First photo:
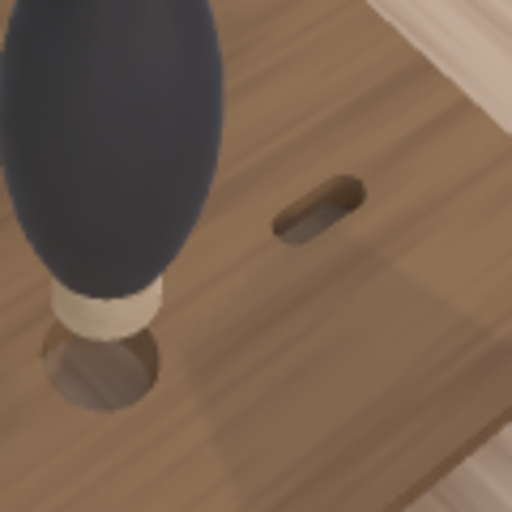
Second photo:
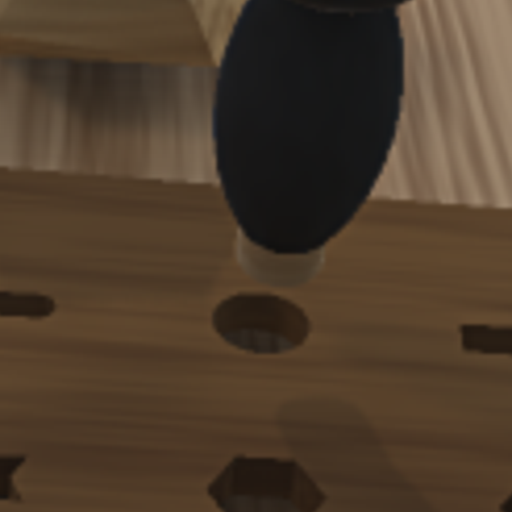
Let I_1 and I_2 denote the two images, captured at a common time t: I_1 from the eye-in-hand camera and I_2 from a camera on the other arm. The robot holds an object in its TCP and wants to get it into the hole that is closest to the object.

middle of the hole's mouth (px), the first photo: x=100, y=357
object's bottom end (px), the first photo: x=105, y=298
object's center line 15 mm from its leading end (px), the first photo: x=108, y=169
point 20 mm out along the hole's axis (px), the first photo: x=136, y=220
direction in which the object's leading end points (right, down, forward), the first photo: [-0.05, 0.83, 0.55]
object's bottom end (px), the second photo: x=278, y=255
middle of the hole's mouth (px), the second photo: x=261, y=322
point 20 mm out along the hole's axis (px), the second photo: x=284, y=163
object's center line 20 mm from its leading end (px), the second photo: x=305, y=113
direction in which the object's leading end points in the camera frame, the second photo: [-0.15, 0.73, 0.67]
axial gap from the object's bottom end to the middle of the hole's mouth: 9.0 mm
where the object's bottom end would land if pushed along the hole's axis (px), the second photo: x=268, y=325
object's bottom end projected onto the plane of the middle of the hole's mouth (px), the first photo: x=90, y=358

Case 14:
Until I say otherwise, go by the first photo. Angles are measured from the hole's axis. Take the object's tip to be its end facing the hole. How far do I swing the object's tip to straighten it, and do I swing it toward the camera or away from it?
6°, away from the camera

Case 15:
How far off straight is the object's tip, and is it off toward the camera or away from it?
6°, toward the camera

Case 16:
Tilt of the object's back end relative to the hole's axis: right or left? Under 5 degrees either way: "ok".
left

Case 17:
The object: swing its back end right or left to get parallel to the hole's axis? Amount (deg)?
9 degrees right

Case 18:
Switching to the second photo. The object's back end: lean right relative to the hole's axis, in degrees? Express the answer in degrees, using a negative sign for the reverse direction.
2
